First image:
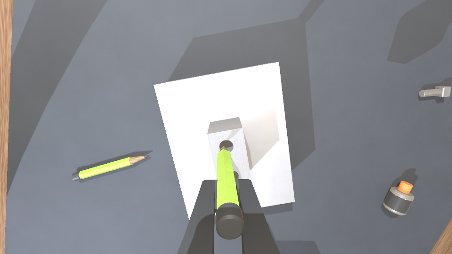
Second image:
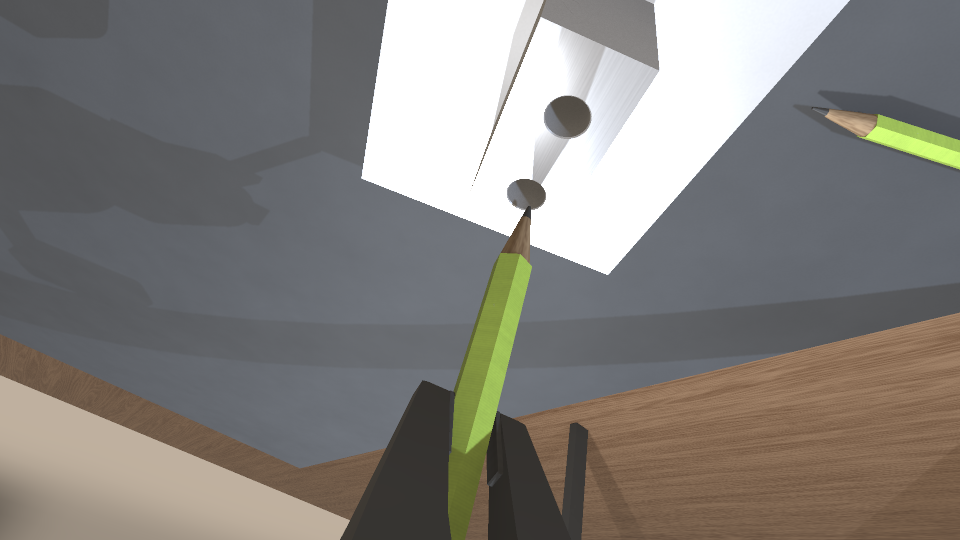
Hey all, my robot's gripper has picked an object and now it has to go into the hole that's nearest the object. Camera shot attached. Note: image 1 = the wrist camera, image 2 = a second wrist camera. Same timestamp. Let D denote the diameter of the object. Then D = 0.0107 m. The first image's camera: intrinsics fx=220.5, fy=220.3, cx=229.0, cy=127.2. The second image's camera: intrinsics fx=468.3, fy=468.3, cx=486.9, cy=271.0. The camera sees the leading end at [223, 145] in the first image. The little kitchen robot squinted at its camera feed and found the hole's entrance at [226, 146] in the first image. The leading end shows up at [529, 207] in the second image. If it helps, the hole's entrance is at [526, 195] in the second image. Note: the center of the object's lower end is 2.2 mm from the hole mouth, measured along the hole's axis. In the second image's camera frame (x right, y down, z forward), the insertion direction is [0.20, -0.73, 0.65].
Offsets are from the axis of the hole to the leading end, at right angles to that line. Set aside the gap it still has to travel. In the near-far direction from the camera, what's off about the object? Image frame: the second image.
It's too far from the camera.
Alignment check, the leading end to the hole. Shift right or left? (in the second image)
Left
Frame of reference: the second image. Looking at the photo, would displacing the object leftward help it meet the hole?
Yes
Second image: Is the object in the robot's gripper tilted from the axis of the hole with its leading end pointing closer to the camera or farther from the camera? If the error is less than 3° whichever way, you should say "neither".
neither
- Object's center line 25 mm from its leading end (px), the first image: [224, 156]
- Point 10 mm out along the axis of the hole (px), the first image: [226, 151]
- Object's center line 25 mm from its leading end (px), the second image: [512, 268]
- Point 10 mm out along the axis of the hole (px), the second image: [521, 217]
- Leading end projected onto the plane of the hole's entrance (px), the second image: [530, 202]
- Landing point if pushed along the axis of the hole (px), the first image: [223, 145]
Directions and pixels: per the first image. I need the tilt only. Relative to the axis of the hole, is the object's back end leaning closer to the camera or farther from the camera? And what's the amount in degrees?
2° closer
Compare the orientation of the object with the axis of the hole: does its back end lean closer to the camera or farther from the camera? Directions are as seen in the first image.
Closer
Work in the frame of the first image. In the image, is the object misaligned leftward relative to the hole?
Yes
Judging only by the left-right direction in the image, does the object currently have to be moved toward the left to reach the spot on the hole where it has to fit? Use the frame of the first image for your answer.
No
